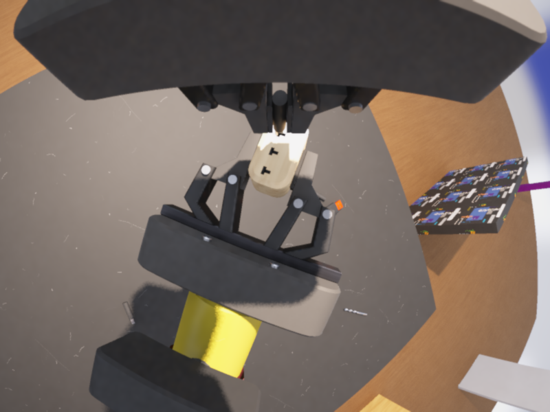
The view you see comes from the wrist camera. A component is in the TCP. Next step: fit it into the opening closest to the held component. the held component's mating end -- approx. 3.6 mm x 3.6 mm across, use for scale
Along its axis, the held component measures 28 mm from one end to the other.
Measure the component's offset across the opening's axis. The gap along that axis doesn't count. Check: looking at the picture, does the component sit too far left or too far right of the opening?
Too far left
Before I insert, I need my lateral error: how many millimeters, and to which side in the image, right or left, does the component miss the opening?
1.0 mm, left
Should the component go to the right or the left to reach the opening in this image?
The right
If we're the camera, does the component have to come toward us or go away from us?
away from us
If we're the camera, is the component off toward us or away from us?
toward us
